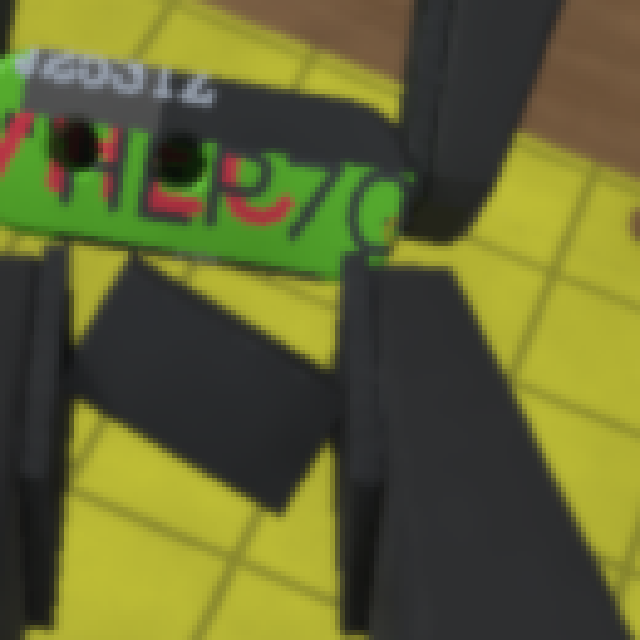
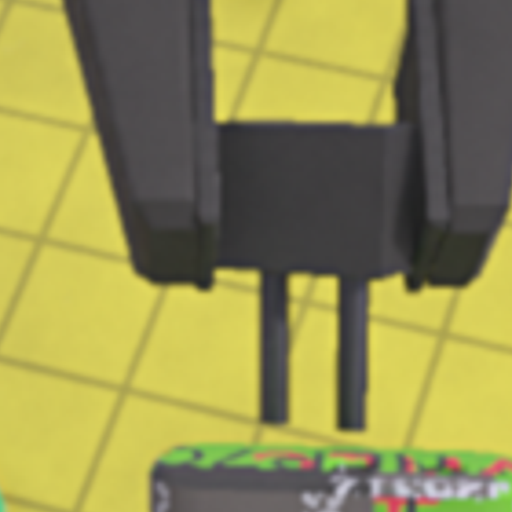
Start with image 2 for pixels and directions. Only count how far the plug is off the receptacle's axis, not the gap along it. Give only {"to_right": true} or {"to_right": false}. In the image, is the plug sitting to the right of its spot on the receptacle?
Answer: {"to_right": false}

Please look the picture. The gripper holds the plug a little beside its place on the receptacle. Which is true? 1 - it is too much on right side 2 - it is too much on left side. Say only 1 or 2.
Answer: 2

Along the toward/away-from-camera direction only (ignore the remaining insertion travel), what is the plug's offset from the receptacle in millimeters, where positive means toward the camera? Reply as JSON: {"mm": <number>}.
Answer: {"mm": -13.1}

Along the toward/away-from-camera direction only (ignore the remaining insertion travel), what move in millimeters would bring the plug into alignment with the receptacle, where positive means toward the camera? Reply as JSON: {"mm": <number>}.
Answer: {"mm": 13.1}
